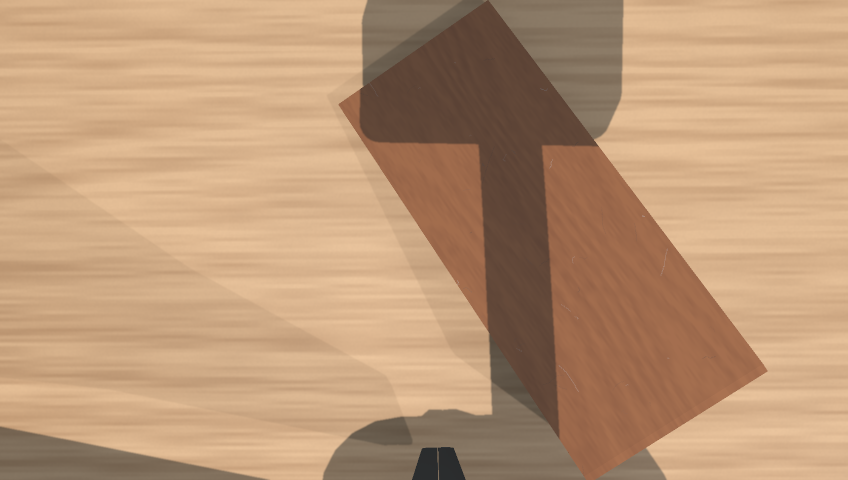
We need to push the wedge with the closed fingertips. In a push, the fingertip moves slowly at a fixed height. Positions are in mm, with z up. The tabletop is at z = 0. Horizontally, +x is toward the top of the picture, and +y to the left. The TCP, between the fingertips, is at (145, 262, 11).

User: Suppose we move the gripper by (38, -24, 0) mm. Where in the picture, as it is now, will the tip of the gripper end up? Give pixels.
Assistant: (535, 319)

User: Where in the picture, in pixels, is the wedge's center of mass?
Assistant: (561, 272)

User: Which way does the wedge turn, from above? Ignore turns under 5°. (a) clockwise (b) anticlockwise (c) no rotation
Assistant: c

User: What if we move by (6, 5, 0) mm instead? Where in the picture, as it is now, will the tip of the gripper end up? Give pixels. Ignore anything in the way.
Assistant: (417, 440)
